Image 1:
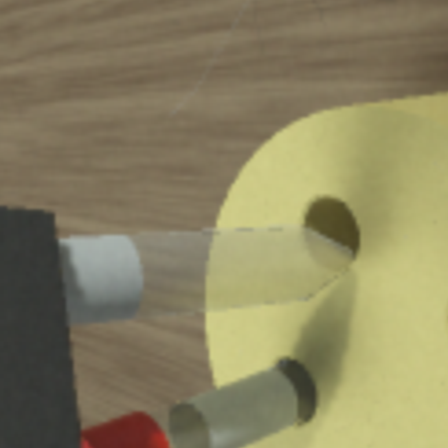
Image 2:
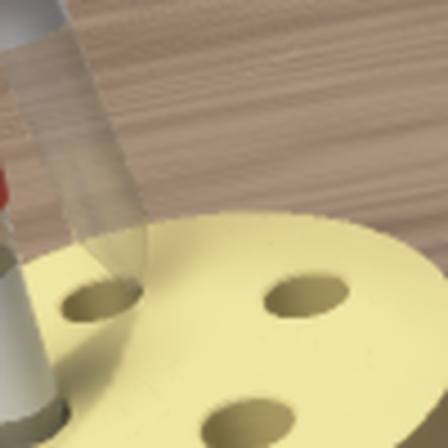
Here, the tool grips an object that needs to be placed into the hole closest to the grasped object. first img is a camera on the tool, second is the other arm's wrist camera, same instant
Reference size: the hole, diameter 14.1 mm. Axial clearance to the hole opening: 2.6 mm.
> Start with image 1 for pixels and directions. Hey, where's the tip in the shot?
[349, 258]
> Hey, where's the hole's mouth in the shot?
[328, 235]
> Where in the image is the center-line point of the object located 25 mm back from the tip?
[237, 268]
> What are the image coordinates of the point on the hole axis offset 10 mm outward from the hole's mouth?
[293, 245]
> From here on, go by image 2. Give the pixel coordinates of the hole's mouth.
[99, 298]
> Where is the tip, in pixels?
[137, 285]
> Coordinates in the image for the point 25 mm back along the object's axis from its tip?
[81, 151]
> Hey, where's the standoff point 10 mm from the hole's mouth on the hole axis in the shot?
[85, 247]
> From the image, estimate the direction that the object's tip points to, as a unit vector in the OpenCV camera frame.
[0.35, 0.80, 0.48]
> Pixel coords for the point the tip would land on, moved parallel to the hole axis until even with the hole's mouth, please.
[140, 299]
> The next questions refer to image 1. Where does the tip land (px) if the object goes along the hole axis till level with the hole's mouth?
[358, 255]
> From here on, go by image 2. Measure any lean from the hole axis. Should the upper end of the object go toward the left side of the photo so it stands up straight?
No
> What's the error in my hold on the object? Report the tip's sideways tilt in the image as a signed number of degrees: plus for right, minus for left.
7.8°
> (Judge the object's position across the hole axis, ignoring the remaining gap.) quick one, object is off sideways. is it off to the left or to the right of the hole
to the right
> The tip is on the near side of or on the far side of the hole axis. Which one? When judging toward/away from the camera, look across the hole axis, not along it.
near side
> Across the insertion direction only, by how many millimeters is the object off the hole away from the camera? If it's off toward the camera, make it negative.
-4.0 mm
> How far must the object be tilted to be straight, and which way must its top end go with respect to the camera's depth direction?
8.0 degrees, top end toward the camera
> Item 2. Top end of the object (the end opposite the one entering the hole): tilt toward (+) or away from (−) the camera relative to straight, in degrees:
-8.0°
